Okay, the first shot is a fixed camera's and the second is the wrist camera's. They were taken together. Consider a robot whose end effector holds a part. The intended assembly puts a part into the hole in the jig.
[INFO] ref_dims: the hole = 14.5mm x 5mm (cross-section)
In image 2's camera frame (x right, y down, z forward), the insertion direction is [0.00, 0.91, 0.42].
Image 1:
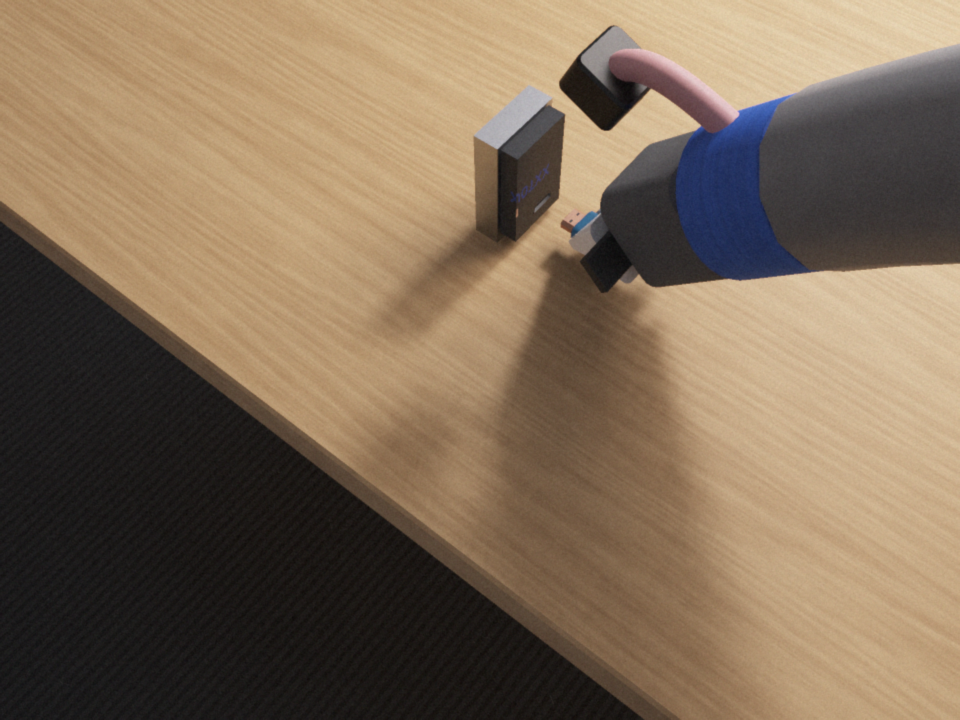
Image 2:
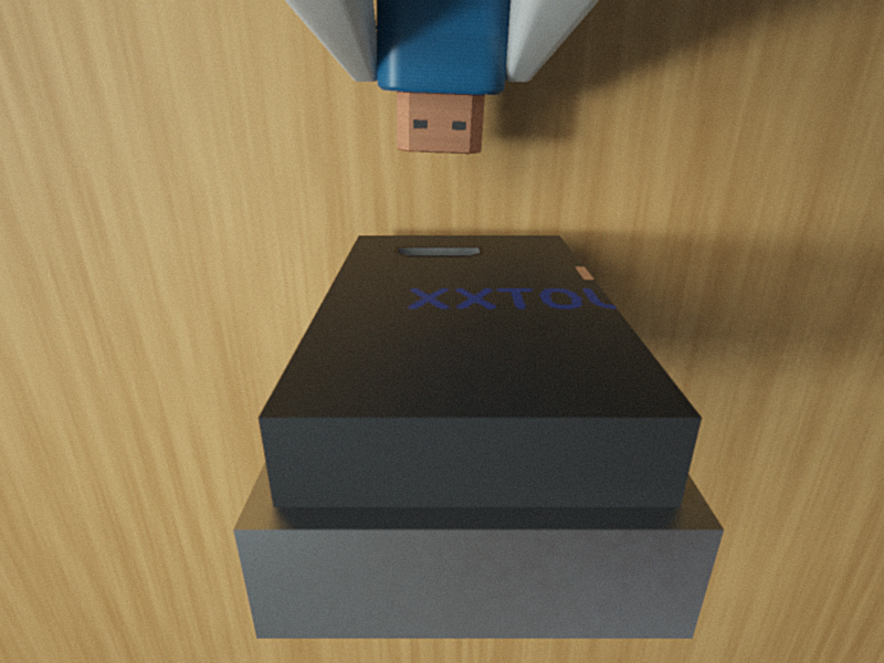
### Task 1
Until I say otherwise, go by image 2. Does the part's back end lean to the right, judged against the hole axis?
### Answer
Yes

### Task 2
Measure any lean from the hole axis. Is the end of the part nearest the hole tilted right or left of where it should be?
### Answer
left

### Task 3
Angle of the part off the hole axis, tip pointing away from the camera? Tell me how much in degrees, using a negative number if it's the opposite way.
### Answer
+1
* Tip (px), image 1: [568, 216]
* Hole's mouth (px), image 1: [542, 201]
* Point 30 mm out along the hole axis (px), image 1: [587, 227]
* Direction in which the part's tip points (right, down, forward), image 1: [-0.76, -0.53, 0.38]
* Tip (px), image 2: [438, 151]
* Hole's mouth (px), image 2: [438, 251]
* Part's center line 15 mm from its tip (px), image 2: [442, 49]
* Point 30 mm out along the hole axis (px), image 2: [438, 65]
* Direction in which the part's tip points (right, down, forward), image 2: [-0.04, 0.90, 0.44]
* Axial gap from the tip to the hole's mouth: 17 mm
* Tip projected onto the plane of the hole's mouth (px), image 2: [439, 251]
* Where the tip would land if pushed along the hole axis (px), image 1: [542, 201]

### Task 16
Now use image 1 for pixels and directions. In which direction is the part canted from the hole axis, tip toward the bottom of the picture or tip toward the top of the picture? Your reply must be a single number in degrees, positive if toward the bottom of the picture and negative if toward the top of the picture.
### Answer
-1
